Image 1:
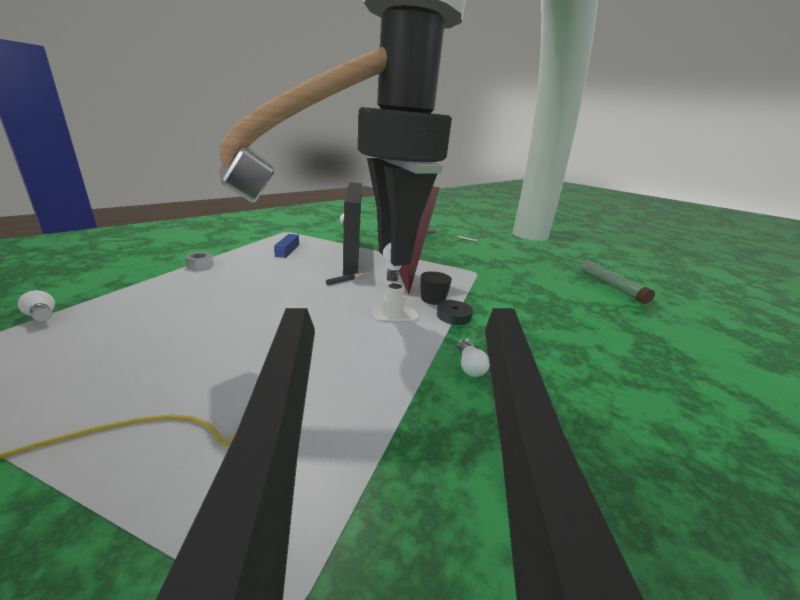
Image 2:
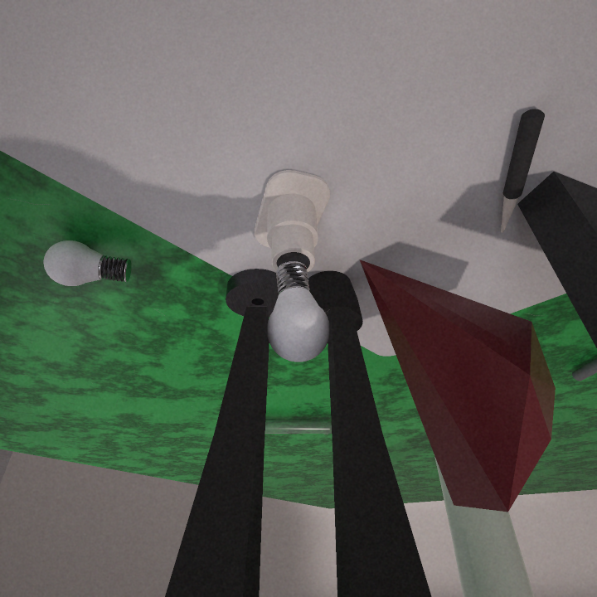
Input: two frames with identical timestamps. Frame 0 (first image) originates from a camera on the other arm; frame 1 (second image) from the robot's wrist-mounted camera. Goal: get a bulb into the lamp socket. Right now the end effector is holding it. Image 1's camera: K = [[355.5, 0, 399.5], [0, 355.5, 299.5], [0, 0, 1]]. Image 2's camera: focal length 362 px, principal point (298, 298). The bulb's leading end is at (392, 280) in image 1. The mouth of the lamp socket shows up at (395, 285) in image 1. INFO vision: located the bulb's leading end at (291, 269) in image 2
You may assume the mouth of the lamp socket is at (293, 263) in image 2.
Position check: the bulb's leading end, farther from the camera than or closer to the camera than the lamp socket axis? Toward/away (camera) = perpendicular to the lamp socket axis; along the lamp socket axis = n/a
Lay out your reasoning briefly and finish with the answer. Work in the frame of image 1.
Image 1: leading end at (392, 280), lamp socket at (395, 285)
Image 2: leading end at (291, 269), lamp socket at (293, 263)
Let g be the gap along the axis, d the offset away from image 1's camera, and s the offset to the right in image 1
s ≈ -3.4 mm
In image 1 it looks 5.1 mm out along the axis: 0.91 g + 0.41 d = 5.1
In image 2 it looks -0.8 mm across the axis (right is positive): 0.89 d - 0.46 s = -0.8
Solving: g = 6.8 mm, d = -2.7 mm
Answer: closer
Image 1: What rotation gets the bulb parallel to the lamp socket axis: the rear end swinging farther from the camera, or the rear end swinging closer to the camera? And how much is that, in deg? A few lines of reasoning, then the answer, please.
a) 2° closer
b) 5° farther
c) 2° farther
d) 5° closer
If it were straight, the bulb would be seen about 67° from end-on
It's seen about 72° from end-on
Its rear end leans 72 - 67 = 5° farther from the camera, so its leading end points closer to the camera
Answer: d
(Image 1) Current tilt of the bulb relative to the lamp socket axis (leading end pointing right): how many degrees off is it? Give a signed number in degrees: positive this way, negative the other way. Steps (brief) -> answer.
Leading end at (392, 280)
10 mm back along its center line: (393, 270)
If it were straight, that would be at (393, 270)
The difference has a component of 0.1 px right
At about 1.07 px/mm, that's 0.1 / 1.07 = 0.1 mm
Its rear end leans asin(0.1 / 10) = 1° that way, so its leading end points left
Answer: -1
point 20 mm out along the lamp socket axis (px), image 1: (397, 266)
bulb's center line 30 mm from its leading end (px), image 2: (299, 341)
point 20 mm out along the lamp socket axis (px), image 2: (294, 304)
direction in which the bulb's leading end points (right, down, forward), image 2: [-0.11, -0.85, 0.52]
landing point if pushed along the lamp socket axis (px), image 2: (291, 256)
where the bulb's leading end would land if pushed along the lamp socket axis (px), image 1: (391, 286)
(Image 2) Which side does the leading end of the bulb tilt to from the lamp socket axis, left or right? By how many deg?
left, 4°
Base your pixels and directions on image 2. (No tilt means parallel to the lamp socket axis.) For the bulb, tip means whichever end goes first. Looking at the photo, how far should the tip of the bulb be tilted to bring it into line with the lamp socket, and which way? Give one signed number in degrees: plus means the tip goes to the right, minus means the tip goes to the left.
4°
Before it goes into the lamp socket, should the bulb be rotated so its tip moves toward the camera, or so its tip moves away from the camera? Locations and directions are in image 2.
It should be rotated so its tip moves away from the camera.
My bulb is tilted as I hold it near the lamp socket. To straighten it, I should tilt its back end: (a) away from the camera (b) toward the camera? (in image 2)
b
